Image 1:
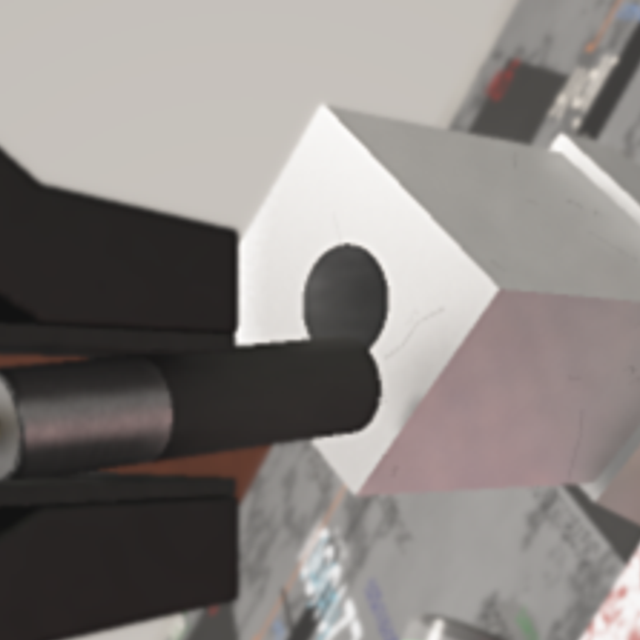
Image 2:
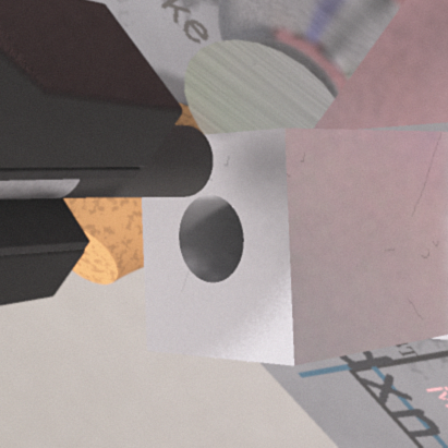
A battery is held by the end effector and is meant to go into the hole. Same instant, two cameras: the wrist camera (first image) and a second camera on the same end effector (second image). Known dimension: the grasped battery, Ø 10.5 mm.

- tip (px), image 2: (185, 161)
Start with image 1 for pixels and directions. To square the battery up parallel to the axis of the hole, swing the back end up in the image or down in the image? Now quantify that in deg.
up, 6°
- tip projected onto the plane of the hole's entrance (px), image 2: (218, 160)
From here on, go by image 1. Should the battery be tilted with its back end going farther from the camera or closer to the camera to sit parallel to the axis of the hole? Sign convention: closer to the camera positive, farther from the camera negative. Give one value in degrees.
3
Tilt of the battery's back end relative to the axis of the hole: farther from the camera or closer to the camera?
farther
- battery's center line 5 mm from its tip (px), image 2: (164, 160)
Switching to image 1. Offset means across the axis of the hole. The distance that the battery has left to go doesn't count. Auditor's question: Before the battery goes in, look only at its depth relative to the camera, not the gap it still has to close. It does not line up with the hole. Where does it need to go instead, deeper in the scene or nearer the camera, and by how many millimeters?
Deeper in the scene, 7.8 mm
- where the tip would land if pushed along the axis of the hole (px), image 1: (393, 385)
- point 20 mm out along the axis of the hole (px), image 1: (213, 292)
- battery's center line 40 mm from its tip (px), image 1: (28, 422)
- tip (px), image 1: (349, 384)
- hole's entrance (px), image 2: (210, 238)
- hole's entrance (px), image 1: (344, 302)
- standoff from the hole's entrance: 7.1 mm
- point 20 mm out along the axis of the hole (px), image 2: (113, 246)
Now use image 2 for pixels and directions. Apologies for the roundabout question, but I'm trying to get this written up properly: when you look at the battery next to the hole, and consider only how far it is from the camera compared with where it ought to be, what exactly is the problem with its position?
It's too close to the camera
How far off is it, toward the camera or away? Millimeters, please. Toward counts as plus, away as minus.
+2.3 mm
